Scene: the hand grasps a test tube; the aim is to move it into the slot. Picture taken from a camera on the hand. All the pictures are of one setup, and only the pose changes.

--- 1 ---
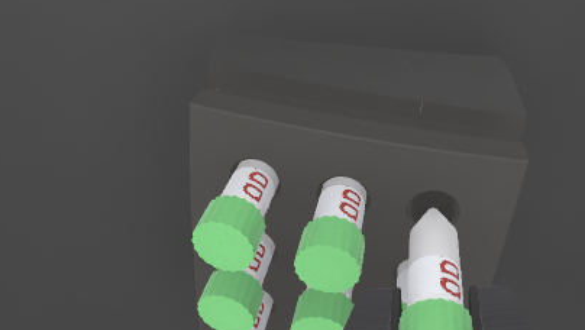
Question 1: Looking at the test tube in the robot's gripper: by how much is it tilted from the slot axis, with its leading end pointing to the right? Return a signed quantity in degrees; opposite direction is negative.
0.0

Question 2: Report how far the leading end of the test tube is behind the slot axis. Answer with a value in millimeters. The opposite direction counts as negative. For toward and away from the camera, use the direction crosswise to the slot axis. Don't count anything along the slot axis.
0.0

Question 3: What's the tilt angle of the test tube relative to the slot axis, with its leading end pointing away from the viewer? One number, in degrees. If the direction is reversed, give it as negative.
0.0

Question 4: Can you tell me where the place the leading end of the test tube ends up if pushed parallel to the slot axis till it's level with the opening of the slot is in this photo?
x=432, y=211

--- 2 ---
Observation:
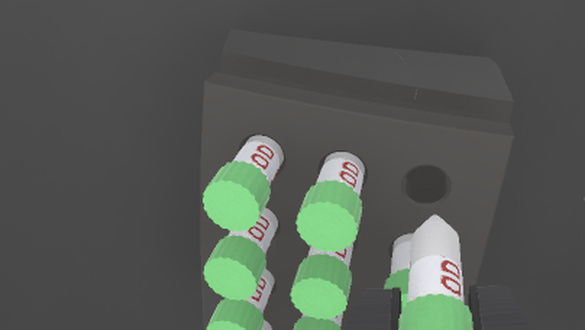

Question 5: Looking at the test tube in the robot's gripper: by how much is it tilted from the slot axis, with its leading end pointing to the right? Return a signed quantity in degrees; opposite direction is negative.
0.6

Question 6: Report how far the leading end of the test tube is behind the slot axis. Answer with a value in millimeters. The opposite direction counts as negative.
2.3

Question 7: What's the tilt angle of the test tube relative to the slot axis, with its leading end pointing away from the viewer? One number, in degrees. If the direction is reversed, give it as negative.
0.3

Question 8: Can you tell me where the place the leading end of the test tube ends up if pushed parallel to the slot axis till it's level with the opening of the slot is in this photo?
x=434, y=196

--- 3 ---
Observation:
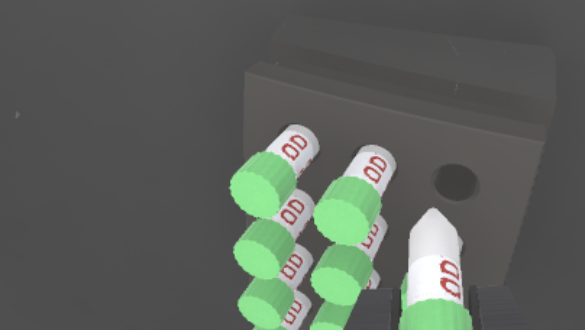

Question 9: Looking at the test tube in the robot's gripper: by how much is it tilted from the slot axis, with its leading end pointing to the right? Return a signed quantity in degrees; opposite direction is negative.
-11.8

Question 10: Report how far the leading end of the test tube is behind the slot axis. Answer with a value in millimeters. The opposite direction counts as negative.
0.9

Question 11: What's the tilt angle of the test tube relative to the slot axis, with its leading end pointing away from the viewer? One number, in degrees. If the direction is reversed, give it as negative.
3.4

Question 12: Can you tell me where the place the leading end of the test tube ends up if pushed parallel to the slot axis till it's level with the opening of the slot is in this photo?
x=442, y=184

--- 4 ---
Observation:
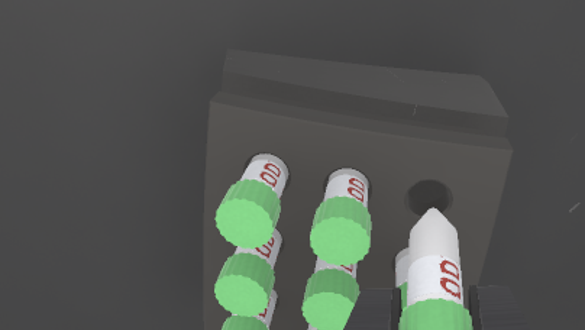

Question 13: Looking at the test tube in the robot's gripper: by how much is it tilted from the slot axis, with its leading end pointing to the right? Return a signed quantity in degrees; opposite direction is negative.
4.1

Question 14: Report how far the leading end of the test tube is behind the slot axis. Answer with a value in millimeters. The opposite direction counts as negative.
-3.6

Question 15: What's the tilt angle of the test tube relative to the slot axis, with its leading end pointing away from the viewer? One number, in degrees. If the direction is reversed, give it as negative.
-5.5

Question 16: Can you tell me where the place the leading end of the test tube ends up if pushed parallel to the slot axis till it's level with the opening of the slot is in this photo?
x=428, y=185

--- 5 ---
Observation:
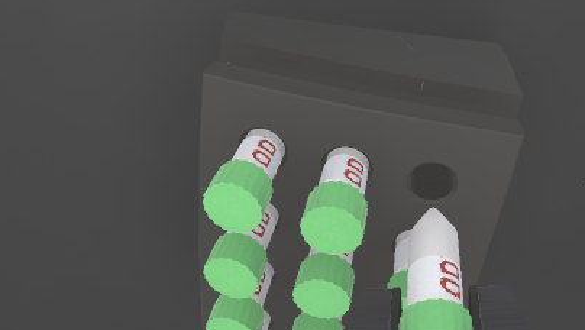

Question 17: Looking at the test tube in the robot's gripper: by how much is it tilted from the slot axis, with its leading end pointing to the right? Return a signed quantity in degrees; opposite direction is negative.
0.0

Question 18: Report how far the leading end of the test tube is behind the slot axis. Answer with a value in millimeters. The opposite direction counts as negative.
2.1

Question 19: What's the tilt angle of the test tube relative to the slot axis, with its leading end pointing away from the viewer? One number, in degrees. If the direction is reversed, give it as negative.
0.0

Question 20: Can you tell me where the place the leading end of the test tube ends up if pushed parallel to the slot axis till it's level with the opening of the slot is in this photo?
x=432, y=191

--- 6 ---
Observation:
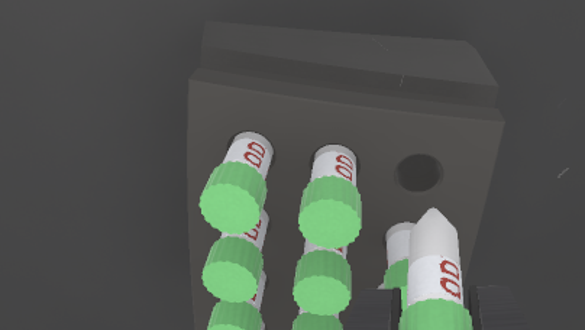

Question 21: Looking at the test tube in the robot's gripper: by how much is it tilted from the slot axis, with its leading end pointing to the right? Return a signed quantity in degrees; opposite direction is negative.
5.9

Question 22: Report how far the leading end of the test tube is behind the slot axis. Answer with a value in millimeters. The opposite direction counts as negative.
2.5

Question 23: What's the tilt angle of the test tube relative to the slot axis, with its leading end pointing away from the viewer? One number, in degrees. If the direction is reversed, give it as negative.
-0.7

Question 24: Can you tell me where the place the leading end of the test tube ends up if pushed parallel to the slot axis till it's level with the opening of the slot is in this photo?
x=427, y=184

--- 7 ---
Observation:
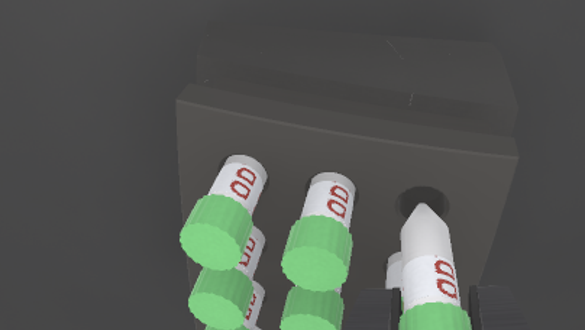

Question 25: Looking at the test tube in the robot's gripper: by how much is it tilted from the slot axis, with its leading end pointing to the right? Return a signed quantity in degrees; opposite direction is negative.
-3.5

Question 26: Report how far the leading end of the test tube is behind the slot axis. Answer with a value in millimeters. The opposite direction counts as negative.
0.0

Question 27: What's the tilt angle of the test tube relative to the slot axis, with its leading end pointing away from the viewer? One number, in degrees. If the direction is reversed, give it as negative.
0.1

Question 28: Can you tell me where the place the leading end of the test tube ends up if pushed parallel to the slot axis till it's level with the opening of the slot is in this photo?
x=422, y=206

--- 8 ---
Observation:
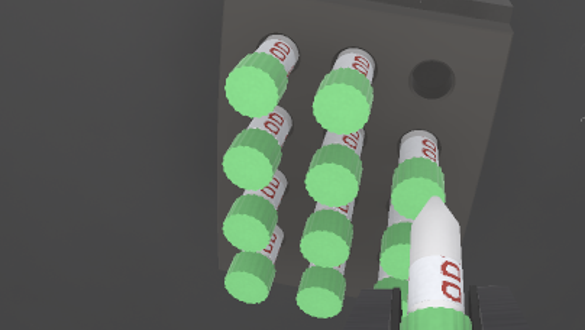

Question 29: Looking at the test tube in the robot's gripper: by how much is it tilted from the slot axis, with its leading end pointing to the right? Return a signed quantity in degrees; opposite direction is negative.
0.9

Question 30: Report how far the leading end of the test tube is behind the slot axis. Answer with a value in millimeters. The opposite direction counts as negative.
13.6

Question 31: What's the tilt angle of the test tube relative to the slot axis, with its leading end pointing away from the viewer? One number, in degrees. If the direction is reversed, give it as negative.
-8.1

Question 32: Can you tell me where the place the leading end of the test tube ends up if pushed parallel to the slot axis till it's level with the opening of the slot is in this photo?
x=433, y=136
